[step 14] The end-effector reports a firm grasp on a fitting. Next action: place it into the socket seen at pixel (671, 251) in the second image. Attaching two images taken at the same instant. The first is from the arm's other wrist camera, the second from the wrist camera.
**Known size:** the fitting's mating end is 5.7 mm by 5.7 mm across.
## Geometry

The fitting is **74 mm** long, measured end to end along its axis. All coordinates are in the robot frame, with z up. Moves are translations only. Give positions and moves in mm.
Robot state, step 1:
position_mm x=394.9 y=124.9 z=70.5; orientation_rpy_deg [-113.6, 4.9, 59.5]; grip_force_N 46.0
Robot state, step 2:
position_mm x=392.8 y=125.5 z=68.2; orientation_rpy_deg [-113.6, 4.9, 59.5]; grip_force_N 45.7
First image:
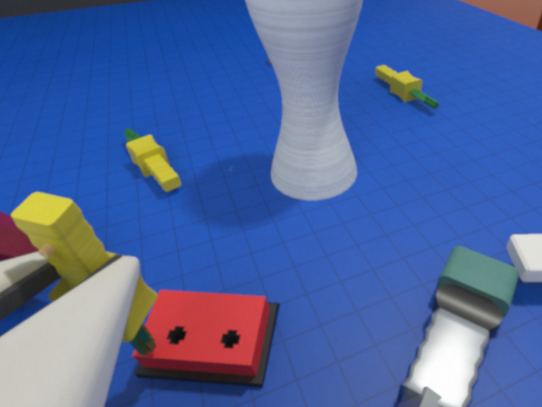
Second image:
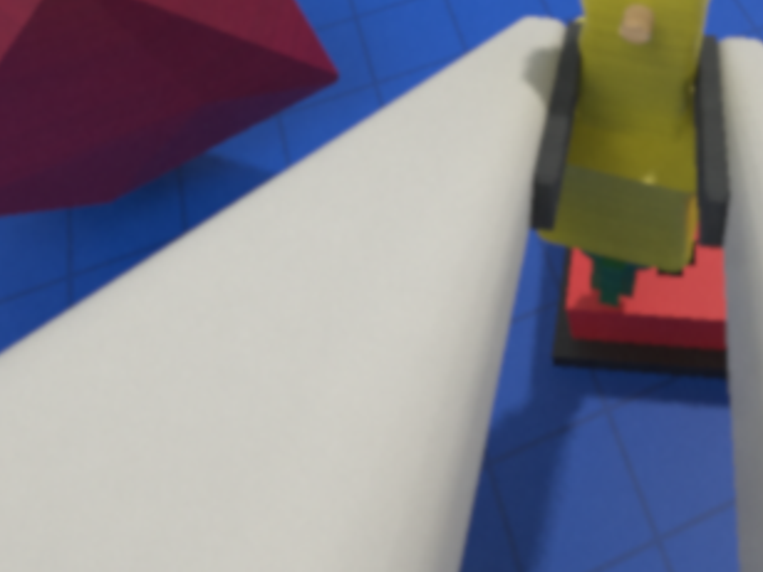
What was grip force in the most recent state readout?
45.7 N
